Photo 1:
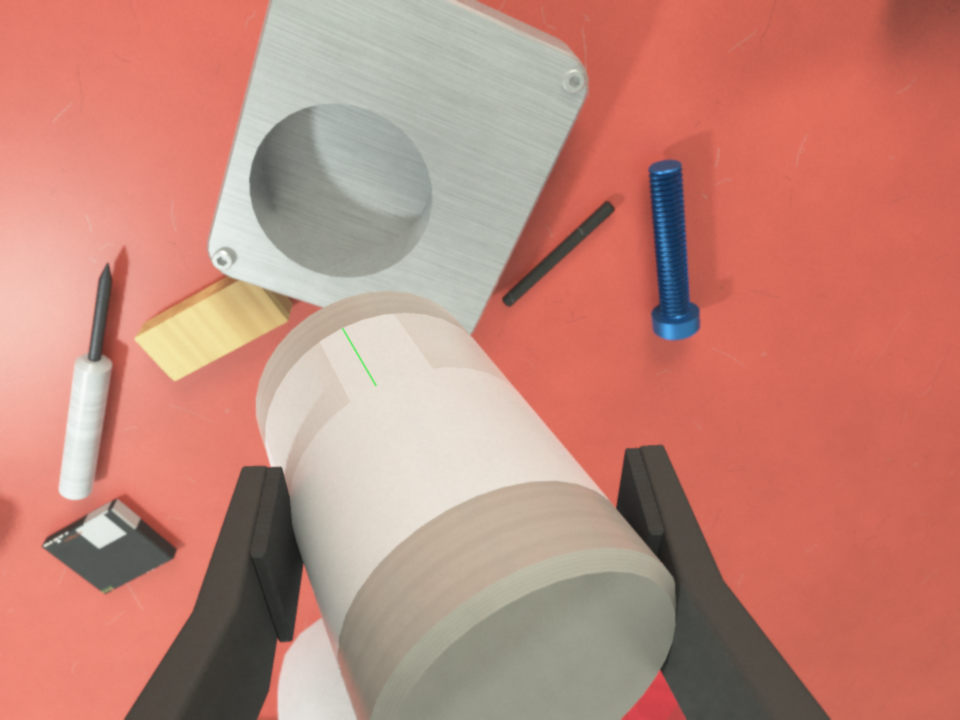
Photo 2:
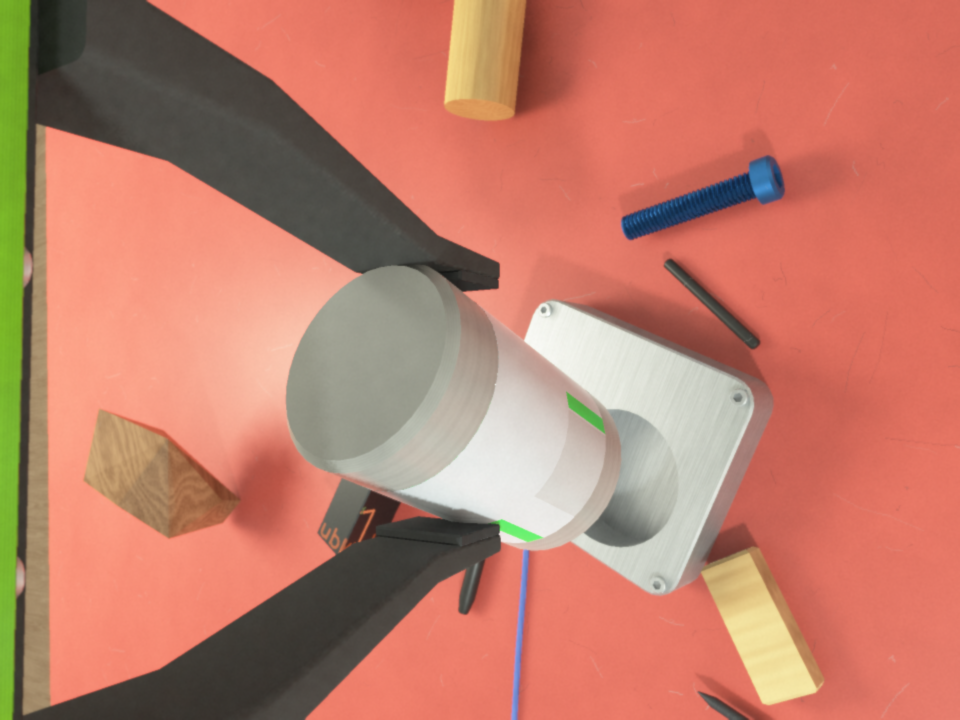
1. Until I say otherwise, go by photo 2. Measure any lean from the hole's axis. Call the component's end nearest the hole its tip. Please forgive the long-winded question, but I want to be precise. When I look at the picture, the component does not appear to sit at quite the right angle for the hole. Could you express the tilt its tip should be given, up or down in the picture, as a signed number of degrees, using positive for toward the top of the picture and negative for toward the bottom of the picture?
+20.2°
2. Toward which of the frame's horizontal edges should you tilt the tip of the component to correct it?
Toward the top edge
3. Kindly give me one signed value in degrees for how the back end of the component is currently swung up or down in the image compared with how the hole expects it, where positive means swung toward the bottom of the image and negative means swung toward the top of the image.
-20.2°
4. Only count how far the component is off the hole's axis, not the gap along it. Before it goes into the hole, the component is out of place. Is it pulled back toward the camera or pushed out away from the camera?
Pulled back
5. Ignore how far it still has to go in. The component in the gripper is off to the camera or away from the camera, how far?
To the camera, 18 mm.
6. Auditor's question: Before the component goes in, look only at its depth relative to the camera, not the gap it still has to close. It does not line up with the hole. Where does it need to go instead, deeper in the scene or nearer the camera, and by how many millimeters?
Deeper in the scene, 18 mm
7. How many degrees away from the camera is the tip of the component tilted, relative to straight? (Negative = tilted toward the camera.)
5.9°
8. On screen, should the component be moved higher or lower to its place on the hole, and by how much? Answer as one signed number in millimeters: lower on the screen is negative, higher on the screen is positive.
-7 mm
